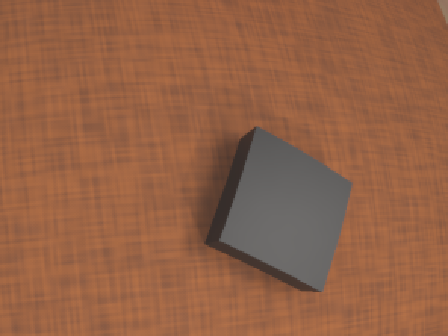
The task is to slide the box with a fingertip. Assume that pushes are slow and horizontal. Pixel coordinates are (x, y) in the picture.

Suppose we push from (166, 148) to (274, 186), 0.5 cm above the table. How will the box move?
It slides, and turns clockwise by about 20° (seen from above).
